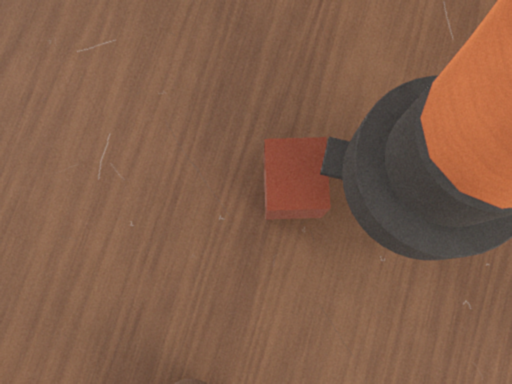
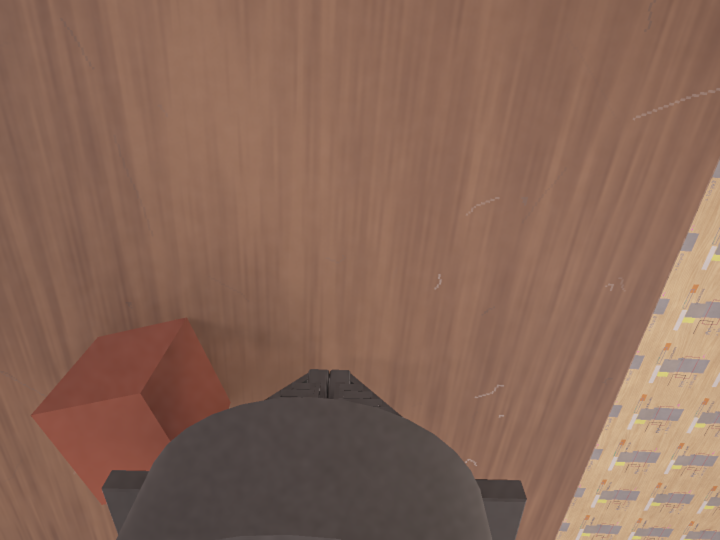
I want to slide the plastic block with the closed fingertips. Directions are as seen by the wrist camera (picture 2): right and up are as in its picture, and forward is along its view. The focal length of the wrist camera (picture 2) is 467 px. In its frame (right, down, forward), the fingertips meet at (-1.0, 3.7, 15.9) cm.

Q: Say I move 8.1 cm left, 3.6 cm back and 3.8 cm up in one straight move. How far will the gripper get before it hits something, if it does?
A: About 3.1 cm

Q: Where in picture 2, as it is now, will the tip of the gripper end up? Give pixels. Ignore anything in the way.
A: (13, 267)

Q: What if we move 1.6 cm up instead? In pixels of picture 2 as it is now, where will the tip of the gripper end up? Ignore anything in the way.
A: (329, 332)

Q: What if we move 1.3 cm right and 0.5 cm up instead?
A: (366, 364)

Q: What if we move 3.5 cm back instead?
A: (321, 409)
